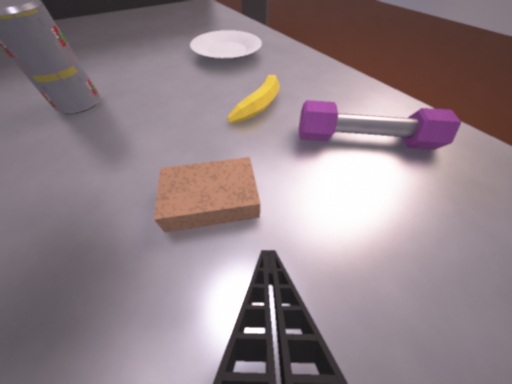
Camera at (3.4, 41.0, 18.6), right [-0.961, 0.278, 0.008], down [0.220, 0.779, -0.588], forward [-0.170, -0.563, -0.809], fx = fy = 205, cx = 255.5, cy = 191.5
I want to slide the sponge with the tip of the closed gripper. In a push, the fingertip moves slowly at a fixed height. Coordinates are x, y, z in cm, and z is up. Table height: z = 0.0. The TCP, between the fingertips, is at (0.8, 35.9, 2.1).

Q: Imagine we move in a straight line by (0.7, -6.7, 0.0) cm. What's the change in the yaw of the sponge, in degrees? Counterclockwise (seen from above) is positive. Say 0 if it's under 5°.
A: 17

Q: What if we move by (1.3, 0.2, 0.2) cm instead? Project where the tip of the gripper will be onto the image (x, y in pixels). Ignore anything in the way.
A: (252, 260)
